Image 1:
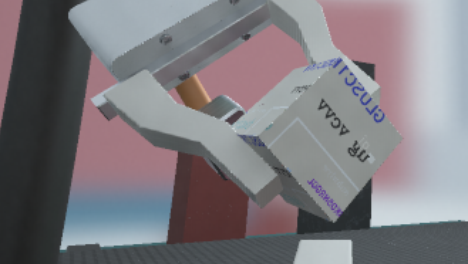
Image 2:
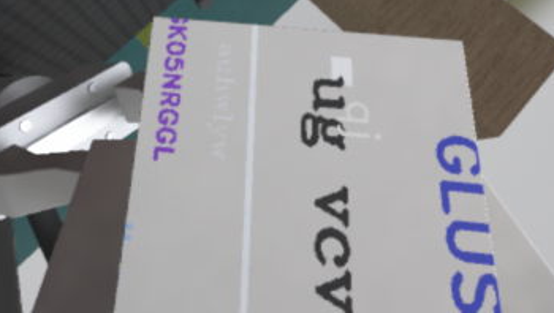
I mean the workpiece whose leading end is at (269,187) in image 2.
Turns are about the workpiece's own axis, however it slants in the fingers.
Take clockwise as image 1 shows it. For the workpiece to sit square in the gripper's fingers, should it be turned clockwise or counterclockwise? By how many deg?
Clockwise, 5°

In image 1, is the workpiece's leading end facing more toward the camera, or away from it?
Toward

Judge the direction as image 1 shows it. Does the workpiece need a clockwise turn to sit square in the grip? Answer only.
Yes

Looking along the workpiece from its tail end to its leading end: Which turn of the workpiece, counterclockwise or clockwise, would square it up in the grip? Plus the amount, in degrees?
Counterclockwise, 5°
